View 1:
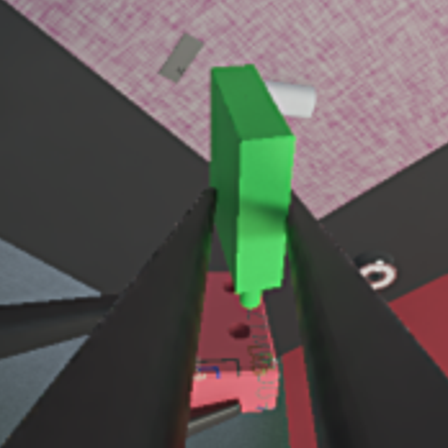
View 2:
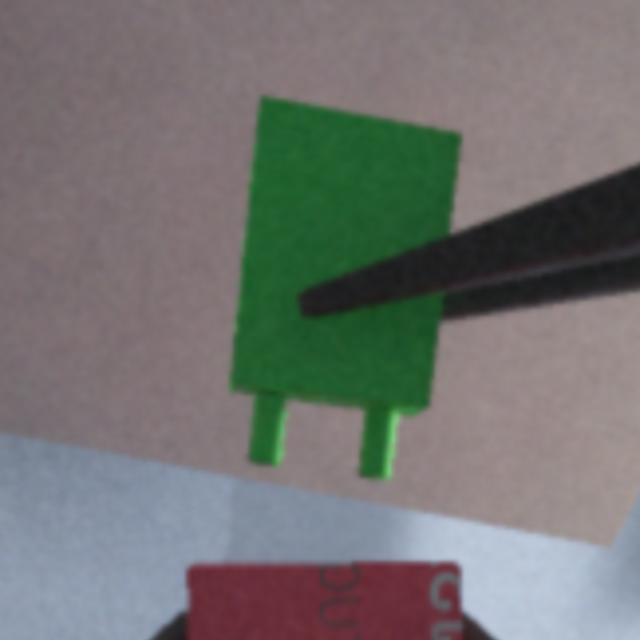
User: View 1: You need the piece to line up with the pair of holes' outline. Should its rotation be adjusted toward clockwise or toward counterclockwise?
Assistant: It should be adjusted toward clockwise.

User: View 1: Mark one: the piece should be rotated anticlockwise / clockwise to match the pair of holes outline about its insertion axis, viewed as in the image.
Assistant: clockwise

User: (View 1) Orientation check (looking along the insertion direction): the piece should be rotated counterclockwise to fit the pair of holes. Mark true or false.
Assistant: False

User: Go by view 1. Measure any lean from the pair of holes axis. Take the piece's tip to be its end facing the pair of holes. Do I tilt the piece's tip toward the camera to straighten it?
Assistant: Yes.

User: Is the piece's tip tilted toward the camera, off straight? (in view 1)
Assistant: No.

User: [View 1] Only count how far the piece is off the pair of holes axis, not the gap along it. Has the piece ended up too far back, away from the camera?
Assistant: No

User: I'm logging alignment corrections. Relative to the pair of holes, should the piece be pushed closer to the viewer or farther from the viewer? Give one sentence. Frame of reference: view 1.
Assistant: It should be pushed farther from the viewer.

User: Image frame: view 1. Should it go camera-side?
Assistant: No.

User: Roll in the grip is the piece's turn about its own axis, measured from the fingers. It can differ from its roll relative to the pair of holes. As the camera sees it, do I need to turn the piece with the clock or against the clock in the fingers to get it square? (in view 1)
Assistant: with
